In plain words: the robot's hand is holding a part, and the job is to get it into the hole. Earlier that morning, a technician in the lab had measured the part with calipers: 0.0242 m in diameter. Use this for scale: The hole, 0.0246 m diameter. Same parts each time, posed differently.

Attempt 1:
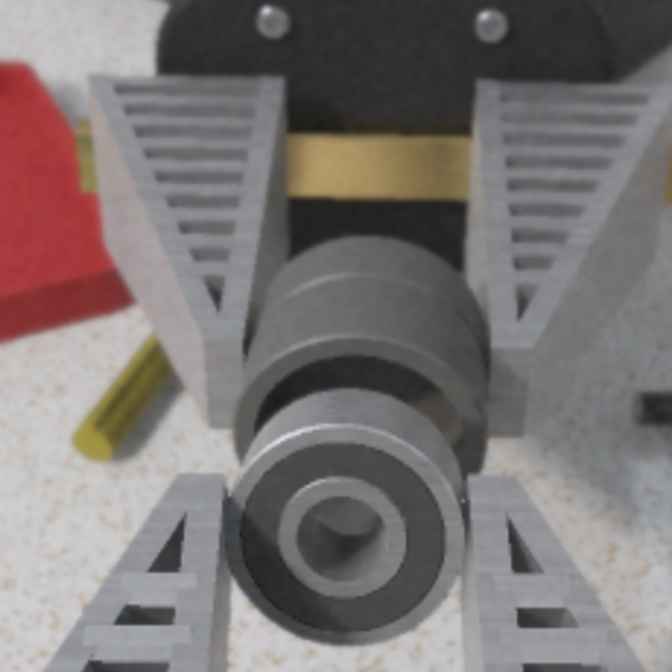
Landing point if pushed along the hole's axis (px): [358, 429]

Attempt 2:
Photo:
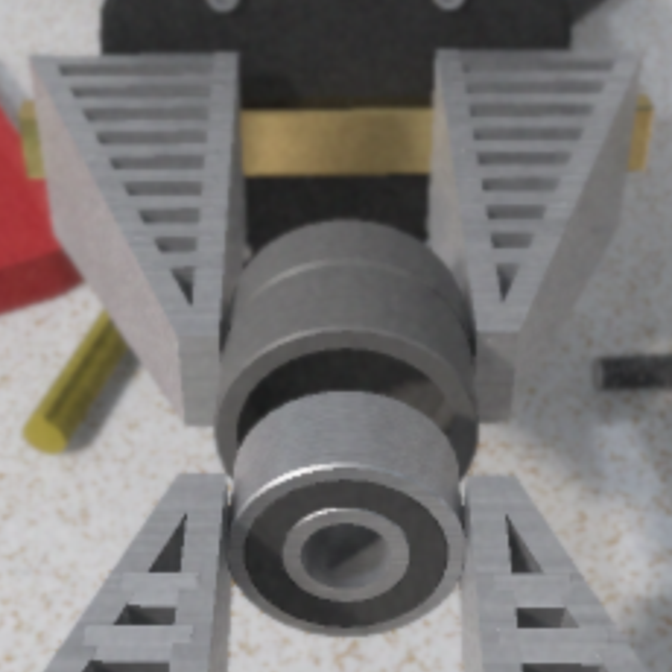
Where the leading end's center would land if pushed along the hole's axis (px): [346, 437]

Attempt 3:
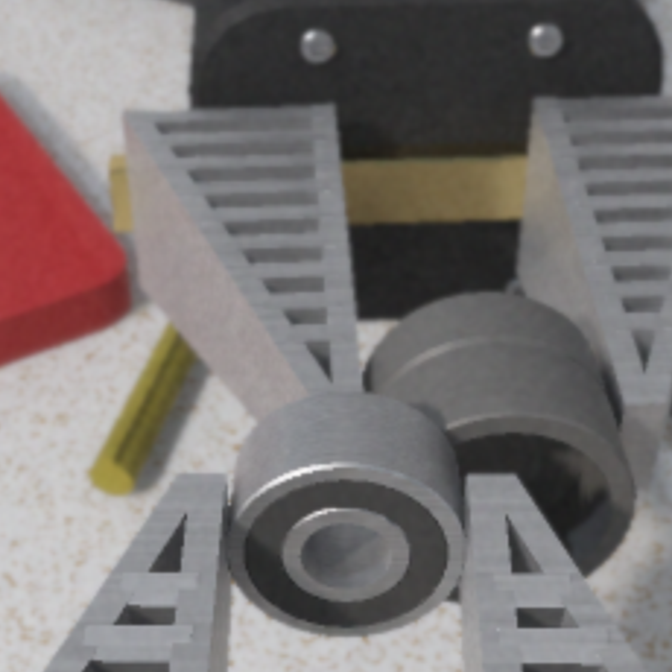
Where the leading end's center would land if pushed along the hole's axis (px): [345, 476]

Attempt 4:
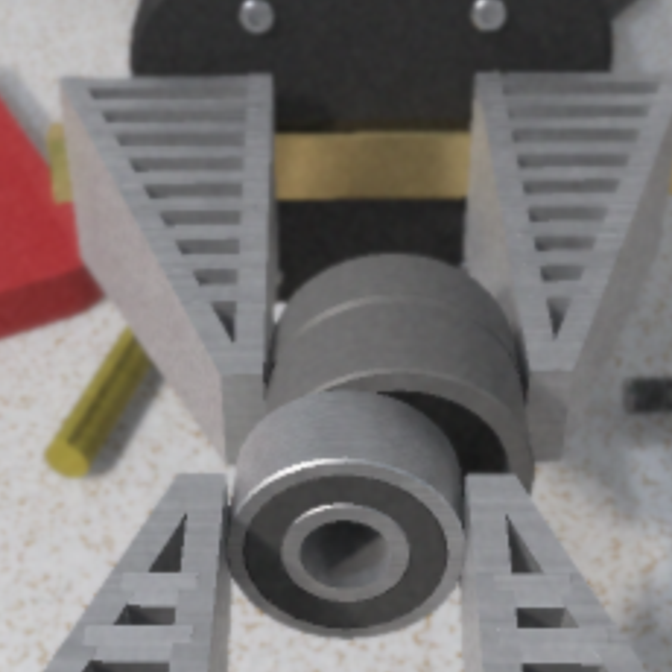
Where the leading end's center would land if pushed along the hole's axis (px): [347, 476]

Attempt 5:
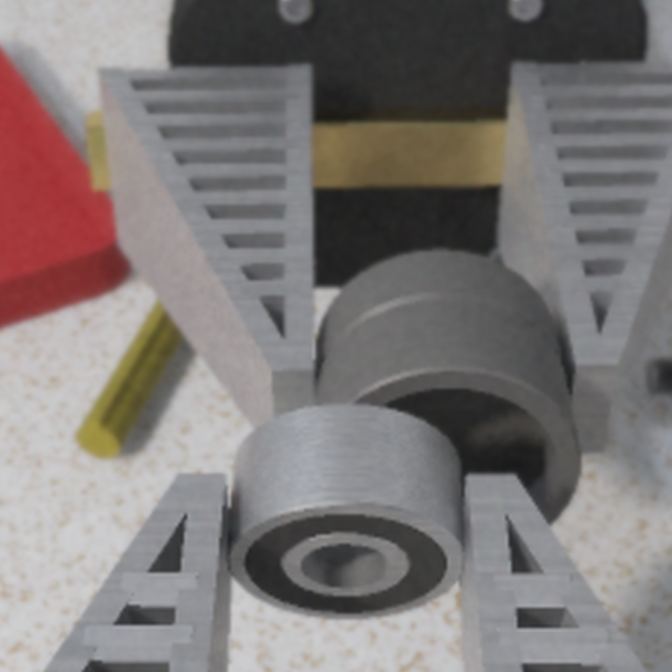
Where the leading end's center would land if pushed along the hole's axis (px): [346, 448]

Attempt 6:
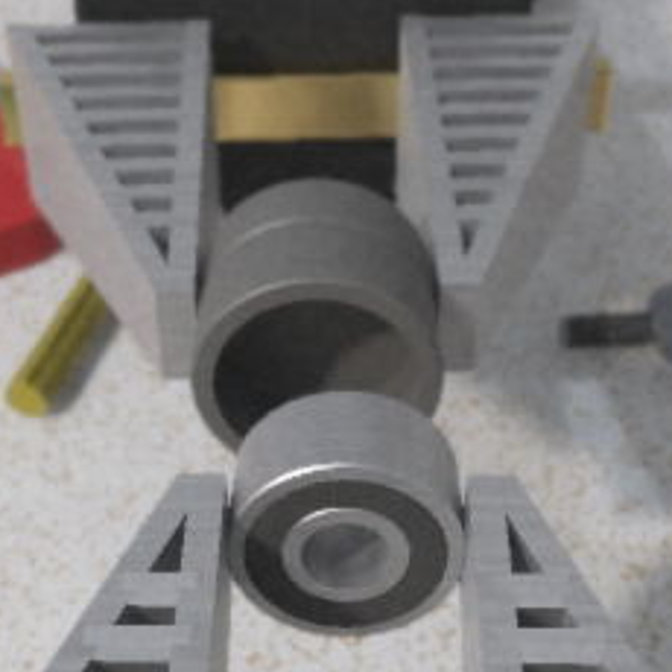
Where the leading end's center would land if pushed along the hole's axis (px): [343, 384]

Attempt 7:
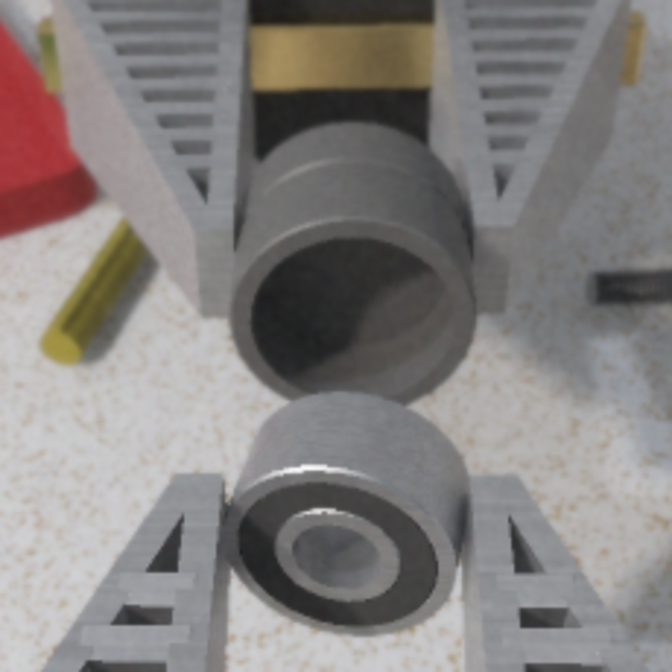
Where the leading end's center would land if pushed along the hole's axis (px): [357, 343]

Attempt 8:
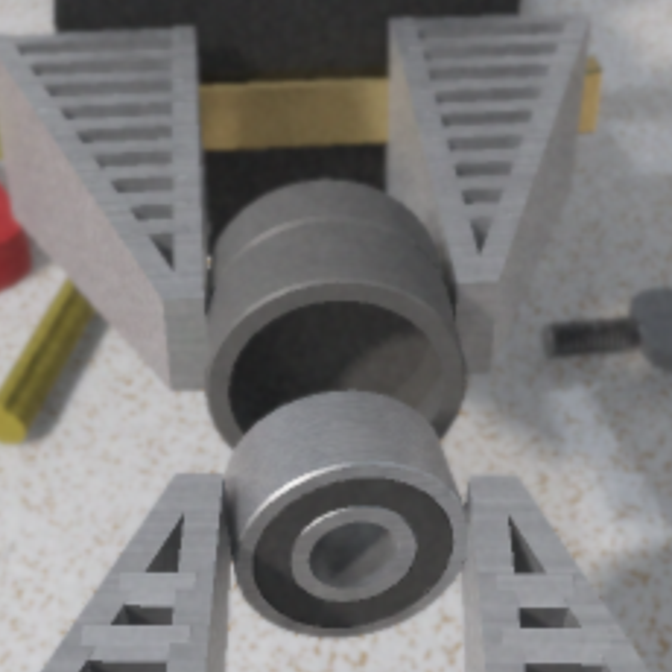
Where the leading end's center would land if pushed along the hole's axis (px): [327, 412]
